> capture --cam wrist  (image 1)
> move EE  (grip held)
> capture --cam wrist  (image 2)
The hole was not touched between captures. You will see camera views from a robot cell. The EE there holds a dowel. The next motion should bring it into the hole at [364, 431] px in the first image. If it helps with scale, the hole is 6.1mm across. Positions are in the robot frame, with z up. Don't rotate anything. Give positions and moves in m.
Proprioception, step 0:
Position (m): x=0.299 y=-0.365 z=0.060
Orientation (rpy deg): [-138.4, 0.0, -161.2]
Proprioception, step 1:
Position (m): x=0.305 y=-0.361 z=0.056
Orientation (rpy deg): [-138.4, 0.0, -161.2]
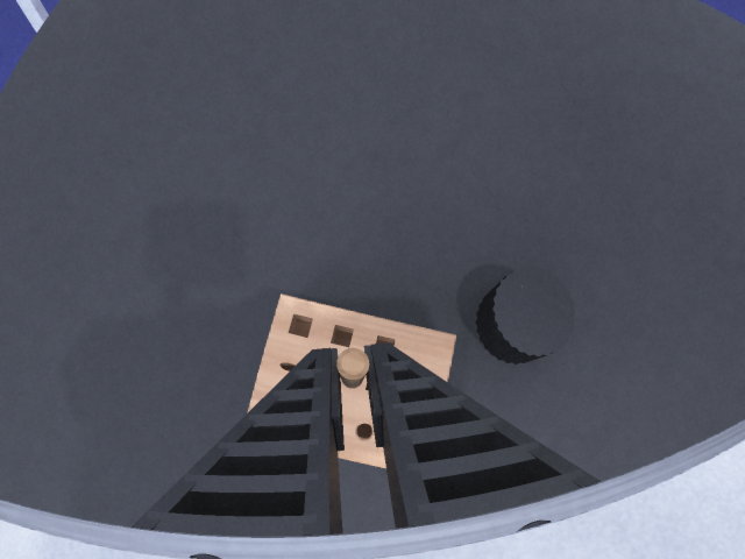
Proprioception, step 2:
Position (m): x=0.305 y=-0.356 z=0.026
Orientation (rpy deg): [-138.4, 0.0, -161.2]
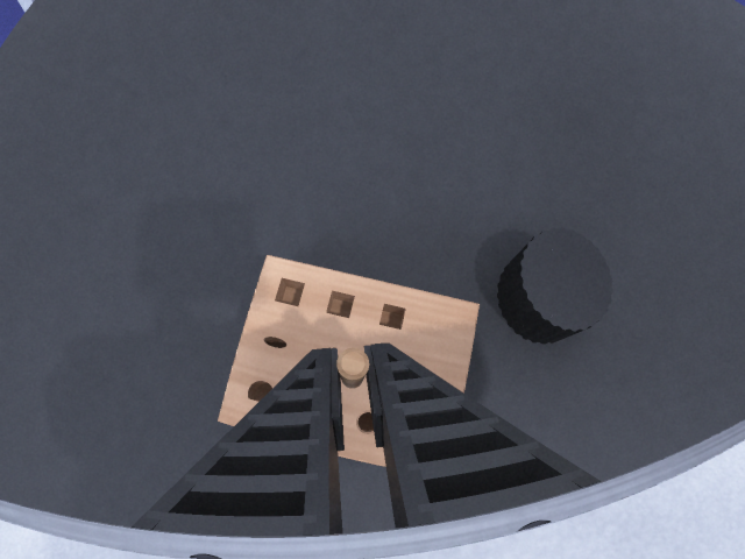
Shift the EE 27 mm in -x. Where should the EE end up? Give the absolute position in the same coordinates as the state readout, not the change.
x=0.278 y=-0.356 z=0.026
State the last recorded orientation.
[-138.4, 0.0, -161.2]
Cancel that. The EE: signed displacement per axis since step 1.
x=0.000 y=0.005 z=-0.030
